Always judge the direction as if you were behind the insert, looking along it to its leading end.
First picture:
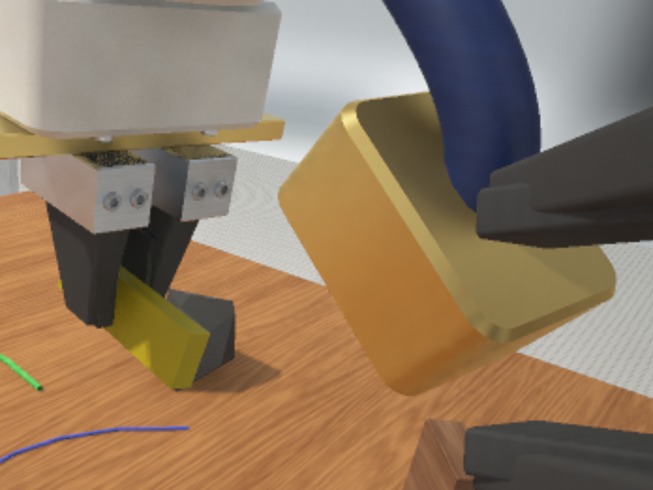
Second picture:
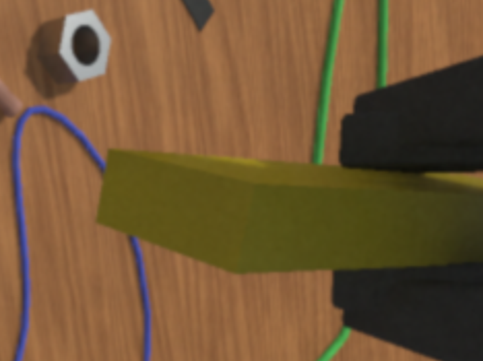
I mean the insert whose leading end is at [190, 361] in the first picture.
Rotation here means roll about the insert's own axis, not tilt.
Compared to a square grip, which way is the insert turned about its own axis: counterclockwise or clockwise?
counterclockwise
